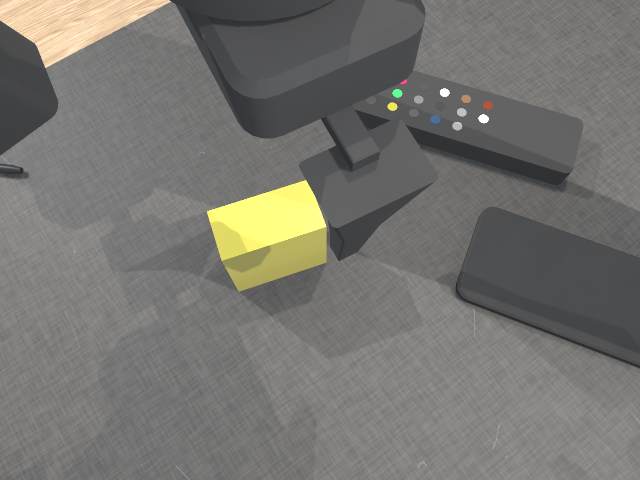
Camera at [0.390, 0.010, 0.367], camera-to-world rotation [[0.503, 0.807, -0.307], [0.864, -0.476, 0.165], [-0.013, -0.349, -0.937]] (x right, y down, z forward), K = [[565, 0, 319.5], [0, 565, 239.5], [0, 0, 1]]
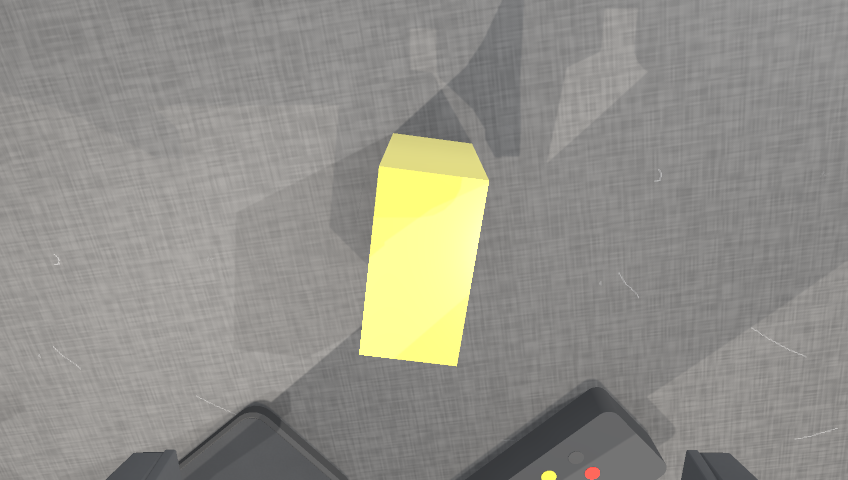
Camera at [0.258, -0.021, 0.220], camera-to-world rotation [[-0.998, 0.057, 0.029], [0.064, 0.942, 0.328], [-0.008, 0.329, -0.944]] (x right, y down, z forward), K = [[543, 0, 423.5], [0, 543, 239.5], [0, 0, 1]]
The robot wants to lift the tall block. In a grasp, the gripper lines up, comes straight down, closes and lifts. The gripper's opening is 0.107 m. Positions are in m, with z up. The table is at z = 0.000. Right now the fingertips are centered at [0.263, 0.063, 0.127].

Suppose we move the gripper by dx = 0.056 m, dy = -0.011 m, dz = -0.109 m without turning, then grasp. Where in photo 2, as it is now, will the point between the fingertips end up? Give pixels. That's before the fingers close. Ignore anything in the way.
[287, 254]

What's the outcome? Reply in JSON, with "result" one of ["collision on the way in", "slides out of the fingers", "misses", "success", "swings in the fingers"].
{"result": "collision on the way in"}

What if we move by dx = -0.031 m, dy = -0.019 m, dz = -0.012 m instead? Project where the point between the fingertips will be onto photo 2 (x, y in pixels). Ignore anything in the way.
[565, 354]
